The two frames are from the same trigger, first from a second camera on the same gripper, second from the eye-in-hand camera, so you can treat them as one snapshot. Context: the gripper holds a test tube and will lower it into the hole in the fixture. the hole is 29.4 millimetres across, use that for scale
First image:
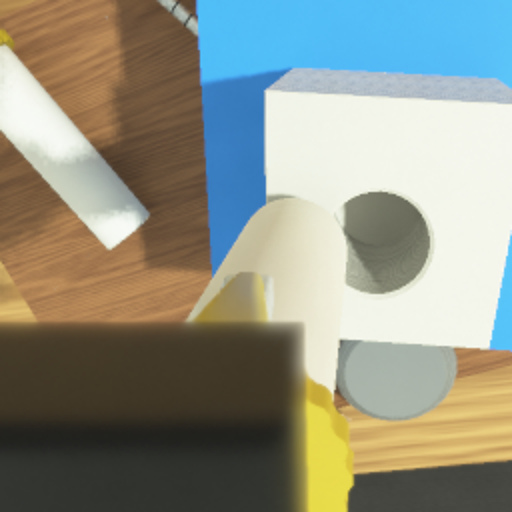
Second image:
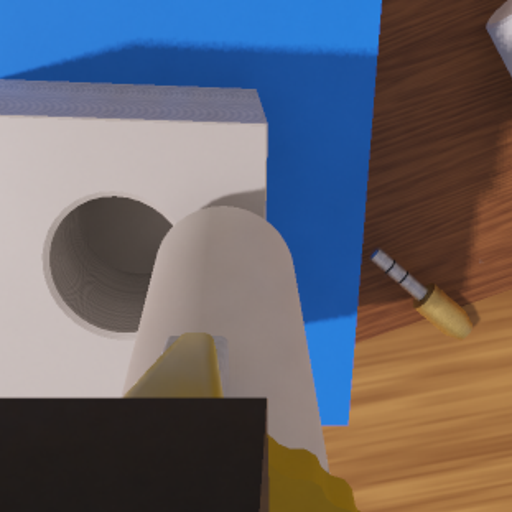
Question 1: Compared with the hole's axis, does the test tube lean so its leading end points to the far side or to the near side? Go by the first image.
far side
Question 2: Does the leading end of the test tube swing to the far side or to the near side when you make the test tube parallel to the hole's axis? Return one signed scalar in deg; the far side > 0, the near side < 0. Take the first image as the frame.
-2
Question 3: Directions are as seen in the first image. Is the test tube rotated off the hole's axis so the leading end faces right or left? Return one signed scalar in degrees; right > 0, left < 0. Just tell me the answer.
-1
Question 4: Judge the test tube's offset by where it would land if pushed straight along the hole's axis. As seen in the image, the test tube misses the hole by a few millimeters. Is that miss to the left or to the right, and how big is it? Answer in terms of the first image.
To the left, 22.0 mm
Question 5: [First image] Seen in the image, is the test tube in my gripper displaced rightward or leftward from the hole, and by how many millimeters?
Leftward, 22.0 mm
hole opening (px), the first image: (376, 246)
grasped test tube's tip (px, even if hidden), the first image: (294, 251)
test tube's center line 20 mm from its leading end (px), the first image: (286, 275)
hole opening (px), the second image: (119, 269)
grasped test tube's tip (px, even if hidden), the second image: (225, 275)
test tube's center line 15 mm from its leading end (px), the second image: (224, 301)
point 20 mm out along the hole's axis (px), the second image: (108, 299)
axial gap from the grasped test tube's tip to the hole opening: 6.0 mm
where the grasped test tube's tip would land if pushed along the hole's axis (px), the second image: (225, 267)
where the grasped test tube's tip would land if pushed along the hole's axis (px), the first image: (296, 244)
